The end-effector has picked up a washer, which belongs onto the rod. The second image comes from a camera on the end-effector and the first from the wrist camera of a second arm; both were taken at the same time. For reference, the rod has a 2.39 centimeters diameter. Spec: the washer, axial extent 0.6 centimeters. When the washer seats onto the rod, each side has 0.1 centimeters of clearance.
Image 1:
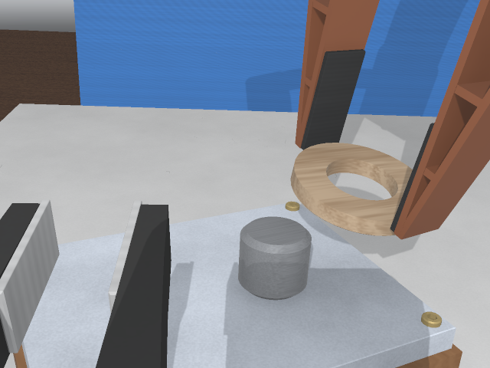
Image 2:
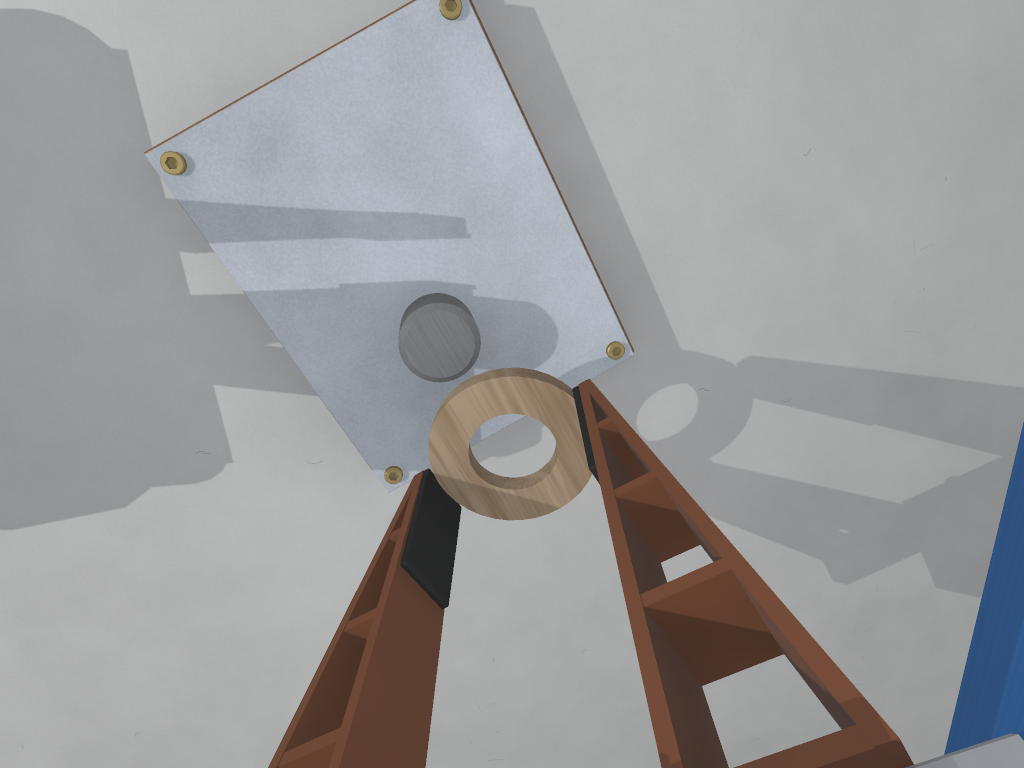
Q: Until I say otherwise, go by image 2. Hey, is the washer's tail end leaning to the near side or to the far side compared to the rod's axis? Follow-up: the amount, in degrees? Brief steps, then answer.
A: Leading end at (513, 441)
10 mm back along its center line: (513, 460)
If it were straight, that would be at (518, 456)
The difference has a component of 2.6 px to the far side
At about 3.16 px/mm, that's 2.6 / 3.16 = 0.8 mm
Its tail end leans asin(0.8 / 10) = 5° that way, so its leading end points to the near side
Answer: 5° to the far side

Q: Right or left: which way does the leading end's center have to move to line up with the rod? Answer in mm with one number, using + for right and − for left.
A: -12.0

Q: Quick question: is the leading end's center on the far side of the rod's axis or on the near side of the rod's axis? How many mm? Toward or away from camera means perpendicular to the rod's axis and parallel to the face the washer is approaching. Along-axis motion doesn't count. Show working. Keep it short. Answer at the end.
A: Image 2: leading end at (513, 441), rod at (440, 345)
Image 1: leading end at (357, 192), rod at (276, 230)
Let g be the gap along the axis, d the offset away from image 2's camera, and s the offset to the right in image 2
s ≈ 12.0 mm
In image 2 it looks 31.8 mm out along the axis: 0.25 g + 0.96 d - 0.14 s = 31.8
In image 1 it looks 15.7 mm out along the axis: 0.88 g + 0.15 d + 0.45 s = 15.7
Solving: g = 6.0 mm, d = 33.3 mm
Answer: 33.3 mm to the far side

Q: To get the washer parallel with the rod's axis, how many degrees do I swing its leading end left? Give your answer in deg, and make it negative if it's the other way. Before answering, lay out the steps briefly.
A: Leading end at (513, 441)
10 mm back along its center line: (513, 460)
If it were straight, that would be at (518, 456)
The difference has a component of 6.7 px left
At about 3.53 px/mm, that's 6.7 / 3.53 = 1.9 mm
Its tail end leans asin(1.9 / 10) = 11° that way, so its leading end points right
Answer: +11
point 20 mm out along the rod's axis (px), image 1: (280, 174)
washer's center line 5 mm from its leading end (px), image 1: (361, 181)
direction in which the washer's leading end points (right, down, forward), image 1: [-0.17, 0.82, 0.55]
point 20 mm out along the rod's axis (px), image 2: (443, 364)
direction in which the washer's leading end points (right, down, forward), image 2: [0.00, -0.43, 0.90]
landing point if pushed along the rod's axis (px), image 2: (509, 433)
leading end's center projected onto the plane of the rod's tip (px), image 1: (355, 207)

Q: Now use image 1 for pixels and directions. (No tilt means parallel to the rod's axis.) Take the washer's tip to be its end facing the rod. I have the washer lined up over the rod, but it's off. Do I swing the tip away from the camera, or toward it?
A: Toward the camera.

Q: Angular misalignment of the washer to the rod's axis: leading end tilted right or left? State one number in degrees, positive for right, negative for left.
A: -9

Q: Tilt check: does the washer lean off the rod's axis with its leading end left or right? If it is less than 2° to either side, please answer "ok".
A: left
